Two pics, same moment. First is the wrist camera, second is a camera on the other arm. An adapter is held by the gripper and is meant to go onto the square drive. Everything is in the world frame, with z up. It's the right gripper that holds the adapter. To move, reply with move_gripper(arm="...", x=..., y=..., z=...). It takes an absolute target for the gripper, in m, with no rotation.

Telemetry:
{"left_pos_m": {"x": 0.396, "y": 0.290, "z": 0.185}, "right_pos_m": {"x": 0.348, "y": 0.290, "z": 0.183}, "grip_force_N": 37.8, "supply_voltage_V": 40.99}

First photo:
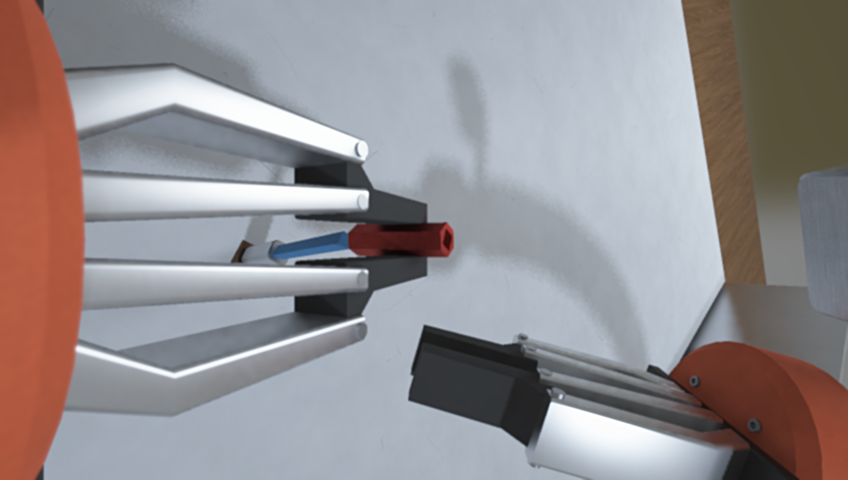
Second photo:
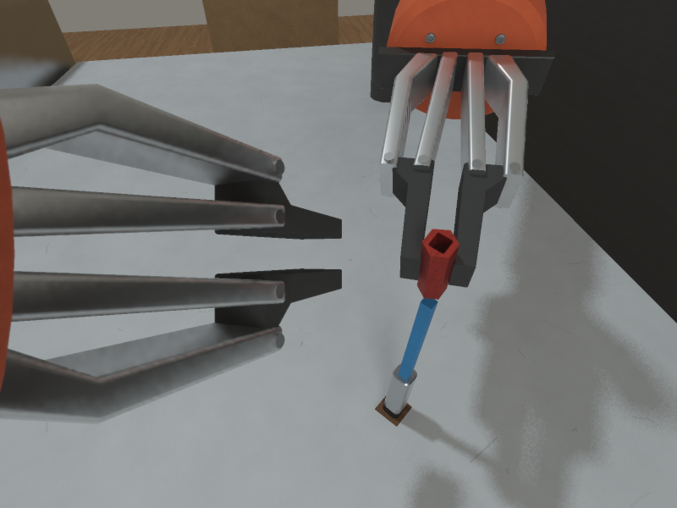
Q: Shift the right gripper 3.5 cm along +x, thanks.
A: move_gripper(arm="right", x=0.383, y=0.290, z=0.183)
